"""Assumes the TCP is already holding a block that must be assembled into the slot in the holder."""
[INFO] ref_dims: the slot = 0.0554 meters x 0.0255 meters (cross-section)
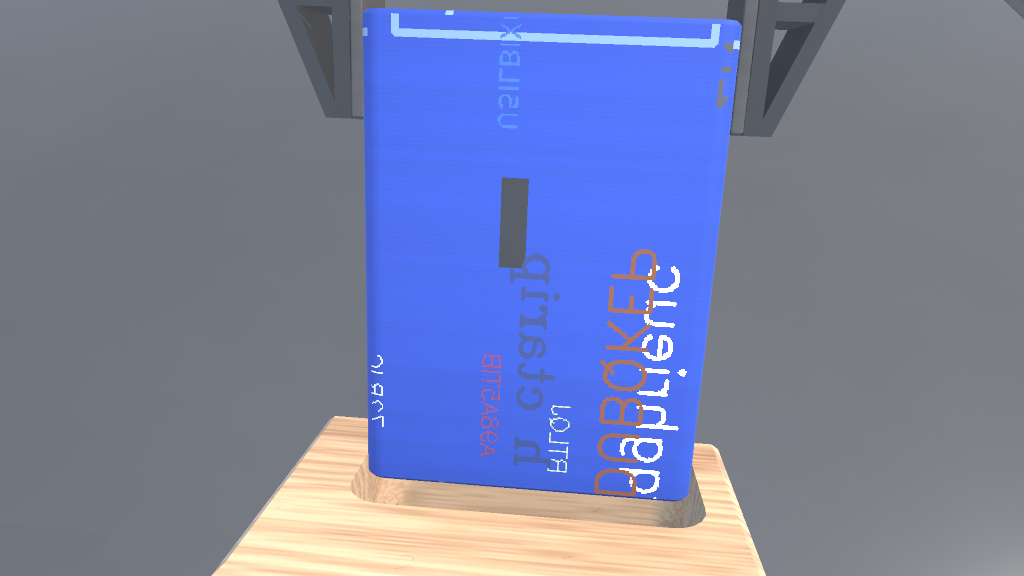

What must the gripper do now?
It's lined up and straight, so push it straight in.

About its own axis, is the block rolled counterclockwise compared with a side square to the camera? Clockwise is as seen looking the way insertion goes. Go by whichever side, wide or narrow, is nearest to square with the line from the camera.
No
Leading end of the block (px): (529, 460)
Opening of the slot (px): (528, 472)
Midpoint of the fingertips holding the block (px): (545, 125)
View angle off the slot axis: 61°
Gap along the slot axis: 2 mm
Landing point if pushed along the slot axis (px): (528, 472)
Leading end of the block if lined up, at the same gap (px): (529, 460)
